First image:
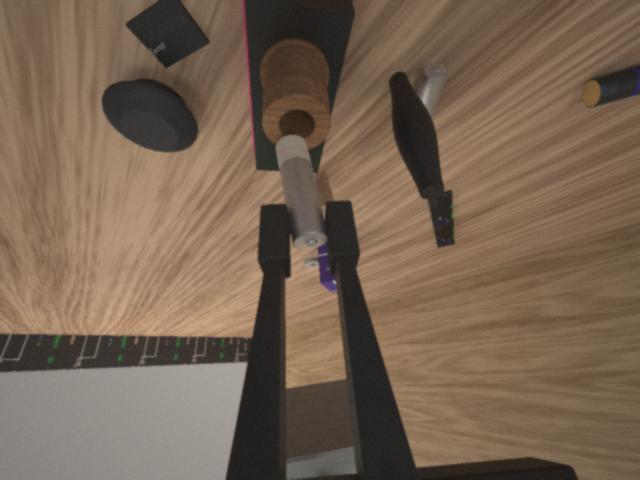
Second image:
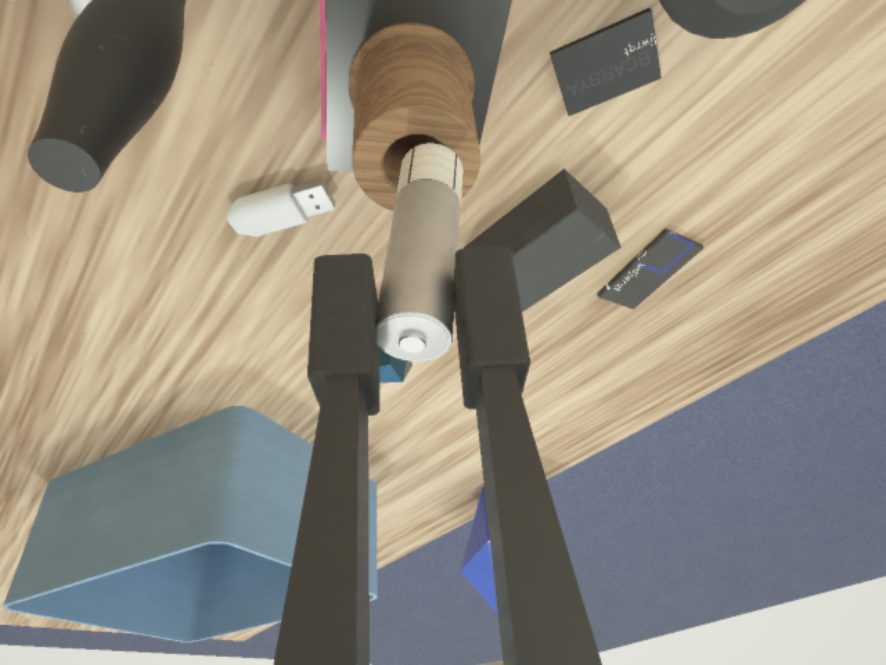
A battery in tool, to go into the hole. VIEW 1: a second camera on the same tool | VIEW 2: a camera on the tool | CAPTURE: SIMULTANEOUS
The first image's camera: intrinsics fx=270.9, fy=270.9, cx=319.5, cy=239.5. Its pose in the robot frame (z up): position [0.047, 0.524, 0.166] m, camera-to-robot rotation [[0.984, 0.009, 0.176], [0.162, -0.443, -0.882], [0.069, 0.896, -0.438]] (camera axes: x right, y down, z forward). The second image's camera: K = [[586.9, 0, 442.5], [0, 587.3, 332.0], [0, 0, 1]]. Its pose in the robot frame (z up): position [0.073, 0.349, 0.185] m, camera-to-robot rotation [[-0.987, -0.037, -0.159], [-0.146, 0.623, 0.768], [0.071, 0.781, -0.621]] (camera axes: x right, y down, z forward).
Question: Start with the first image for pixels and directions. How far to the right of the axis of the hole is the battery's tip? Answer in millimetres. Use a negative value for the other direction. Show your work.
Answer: Tip at [291, 146], hole at [297, 126]
Gap along the axis ≈ 7.9 mm
Pushed straight in, it lands at [290, 134]
Its miss has a component of 6.7 px to the left
Scale that way ≈ 2.13 px/mm
Offset = 6.7 / 2.13 = 3.1 mm
=> -3.1

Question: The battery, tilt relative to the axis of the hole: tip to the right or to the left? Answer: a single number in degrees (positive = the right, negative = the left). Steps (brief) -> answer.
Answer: Tip at [291, 146]
50 mm back along its center line: [310, 241]
If it were straight, that would be at [294, 243]
The difference has a component of 16.8 px to the right
At about 2.6 px/mm, that's 16.8 / 2.6 = 6.5 mm
Its tail end leans asin(6.5 / 50) = 7° that way, so its tip points to the left
=> -7

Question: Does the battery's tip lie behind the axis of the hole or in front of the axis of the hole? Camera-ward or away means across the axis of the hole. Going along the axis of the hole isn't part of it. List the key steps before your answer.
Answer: The first image: tip at [291, 146], hole at [297, 126]
The second image: tip at [432, 169], hole at [417, 165]
Let g be the gap along the axis, d the offset away from the first image's camera, and s the offset to the right in the first image
s ≈ -3.1 mm
In the first image it looks 8.6 mm out along the axis: 0.66 g + 0.75 d + 0.01 s = 8.6
In the second image it looks 1.0 mm out along the axis: 0.58 g - 0.81 d - 0.05 s = 1.0
Solving: g = 7.9 mm, d = 4.6 mm
=> behind
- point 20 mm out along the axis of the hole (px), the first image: [298, 159]
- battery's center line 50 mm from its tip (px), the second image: [412, 339]
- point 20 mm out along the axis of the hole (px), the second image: [420, 219]
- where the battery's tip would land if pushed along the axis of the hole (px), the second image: [430, 149]
